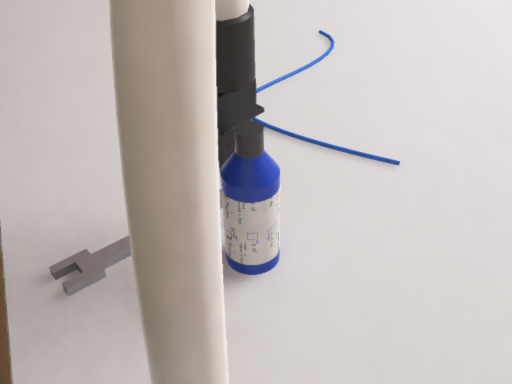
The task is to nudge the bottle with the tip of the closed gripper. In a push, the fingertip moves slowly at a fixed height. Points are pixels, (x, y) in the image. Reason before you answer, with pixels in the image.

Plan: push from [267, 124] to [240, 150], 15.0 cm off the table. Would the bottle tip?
Center of mass: [251, 207]
The push is 15.0 cm up, and the edge of the base is 3.0 cm past the center of mass.
Tipping takes table friction over about 0.2, and most tables have more.
Answer: Yes
